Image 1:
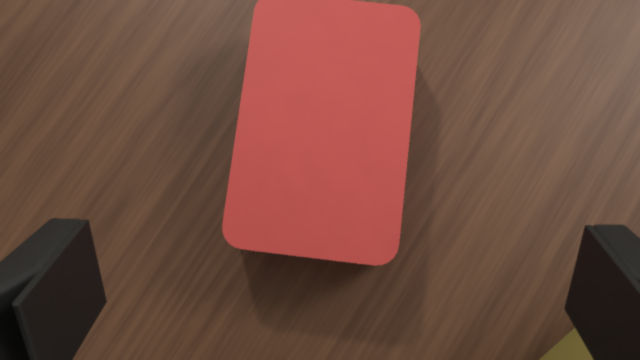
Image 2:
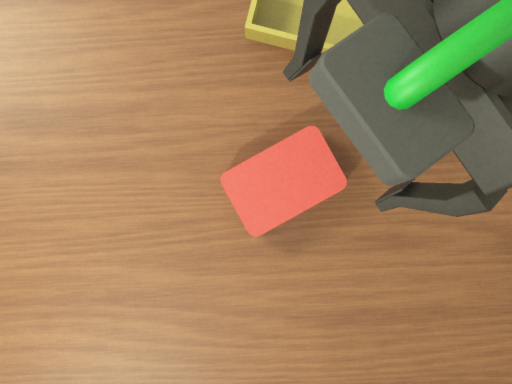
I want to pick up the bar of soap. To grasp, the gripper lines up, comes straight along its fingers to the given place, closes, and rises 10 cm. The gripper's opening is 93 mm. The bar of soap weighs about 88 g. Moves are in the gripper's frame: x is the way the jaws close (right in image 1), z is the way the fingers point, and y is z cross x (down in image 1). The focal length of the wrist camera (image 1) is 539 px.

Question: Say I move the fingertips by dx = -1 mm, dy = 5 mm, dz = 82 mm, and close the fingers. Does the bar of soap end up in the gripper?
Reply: Yes.

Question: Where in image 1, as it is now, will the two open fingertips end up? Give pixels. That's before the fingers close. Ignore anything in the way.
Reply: [194, 135] and [470, 137]

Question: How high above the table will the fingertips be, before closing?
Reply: 11 mm

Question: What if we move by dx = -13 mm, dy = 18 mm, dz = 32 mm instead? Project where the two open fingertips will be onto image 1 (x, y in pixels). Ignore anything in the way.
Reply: [109, 248] and [461, 252]

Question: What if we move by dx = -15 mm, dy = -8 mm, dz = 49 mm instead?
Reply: [109, 134] and [450, 137]
